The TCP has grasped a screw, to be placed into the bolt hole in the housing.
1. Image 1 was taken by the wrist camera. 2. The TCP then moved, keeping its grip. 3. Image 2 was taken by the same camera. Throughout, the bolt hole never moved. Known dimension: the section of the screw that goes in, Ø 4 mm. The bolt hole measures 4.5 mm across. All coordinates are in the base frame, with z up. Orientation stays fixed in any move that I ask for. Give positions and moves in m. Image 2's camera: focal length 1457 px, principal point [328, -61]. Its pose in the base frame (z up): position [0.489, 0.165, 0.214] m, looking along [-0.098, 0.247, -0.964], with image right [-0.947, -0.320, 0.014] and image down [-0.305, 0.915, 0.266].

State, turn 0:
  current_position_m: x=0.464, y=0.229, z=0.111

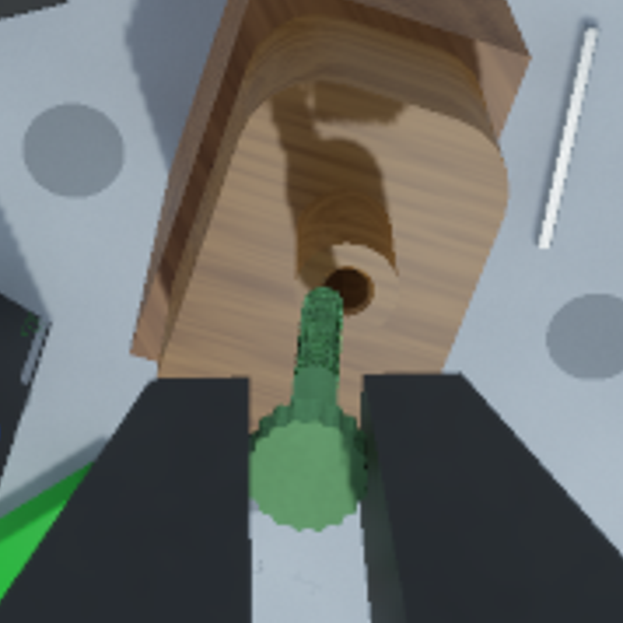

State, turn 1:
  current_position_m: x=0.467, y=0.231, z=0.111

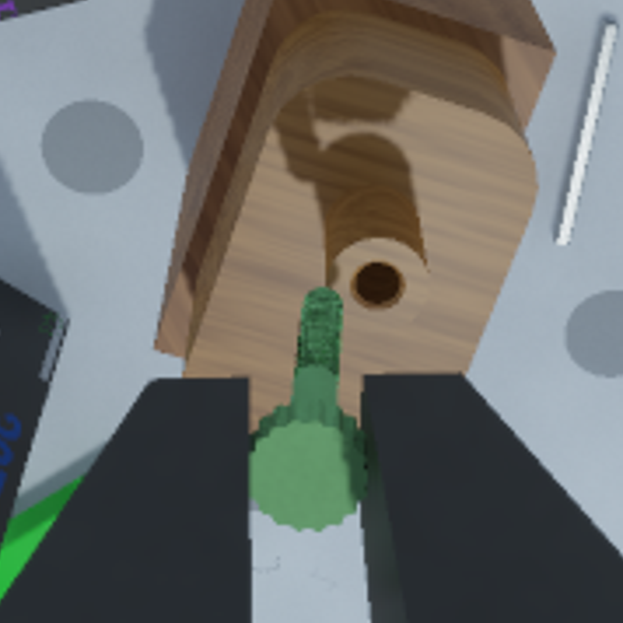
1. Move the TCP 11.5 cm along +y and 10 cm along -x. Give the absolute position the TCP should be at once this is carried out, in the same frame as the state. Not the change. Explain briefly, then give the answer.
Now at x=0.467, y=0.231, z=0.111
Move by x=-0.100, y=0.115, z=0.000
x: 0.467 - 0.100 = 0.367
y: 0.231 + 0.115 = 0.346
z: 0.111 + 0.000 = 0.111
Answer: x=0.367, y=0.346, z=0.111

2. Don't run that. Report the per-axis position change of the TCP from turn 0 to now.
x=0.003, y=0.002, z=0.000
